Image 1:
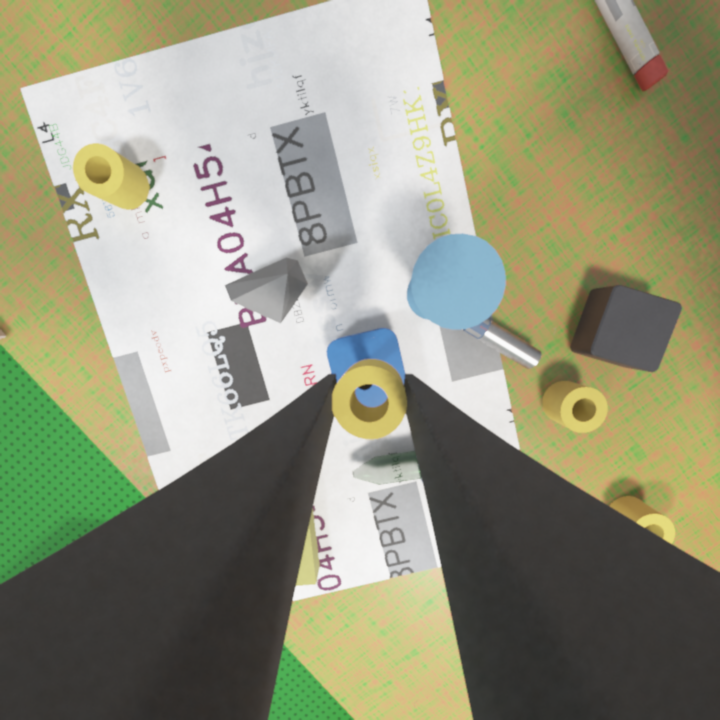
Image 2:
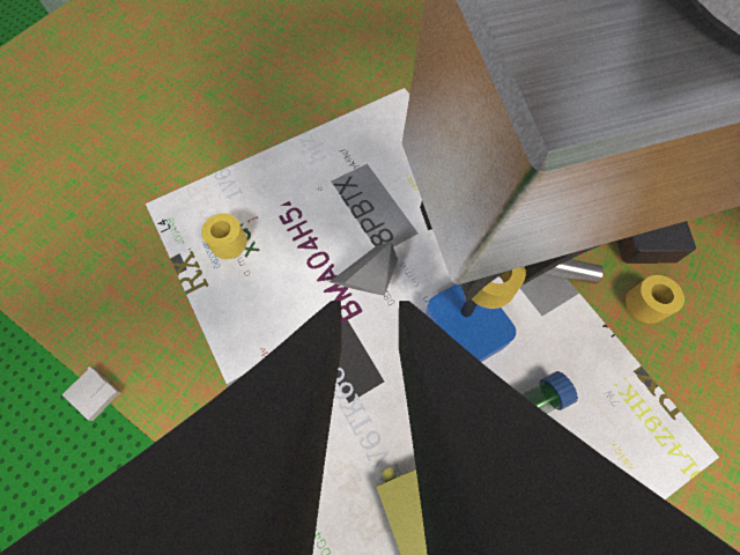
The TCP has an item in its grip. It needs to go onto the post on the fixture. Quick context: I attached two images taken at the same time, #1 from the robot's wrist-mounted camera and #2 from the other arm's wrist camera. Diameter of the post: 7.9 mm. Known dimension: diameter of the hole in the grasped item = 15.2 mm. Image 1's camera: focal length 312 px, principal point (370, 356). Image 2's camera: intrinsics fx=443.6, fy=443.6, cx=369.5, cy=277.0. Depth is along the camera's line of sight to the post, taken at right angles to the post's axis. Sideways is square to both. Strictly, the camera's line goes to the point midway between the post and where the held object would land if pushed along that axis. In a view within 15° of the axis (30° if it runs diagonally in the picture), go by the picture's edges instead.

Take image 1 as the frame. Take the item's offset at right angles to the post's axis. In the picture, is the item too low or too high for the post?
It's too low in the picture.
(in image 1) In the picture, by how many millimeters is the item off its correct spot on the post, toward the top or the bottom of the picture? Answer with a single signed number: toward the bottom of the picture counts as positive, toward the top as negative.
+3 mm
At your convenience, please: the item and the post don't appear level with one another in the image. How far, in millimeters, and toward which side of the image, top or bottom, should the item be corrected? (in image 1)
Toward the top, 3 mm
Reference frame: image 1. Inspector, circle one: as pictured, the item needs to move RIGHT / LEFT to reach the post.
Left
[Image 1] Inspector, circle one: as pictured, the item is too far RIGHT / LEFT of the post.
Right
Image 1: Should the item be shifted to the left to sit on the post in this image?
Yes
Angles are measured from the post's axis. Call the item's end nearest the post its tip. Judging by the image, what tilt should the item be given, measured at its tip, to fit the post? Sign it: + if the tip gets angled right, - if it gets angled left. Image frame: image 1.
-3°
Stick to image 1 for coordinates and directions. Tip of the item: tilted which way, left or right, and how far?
3° to the right
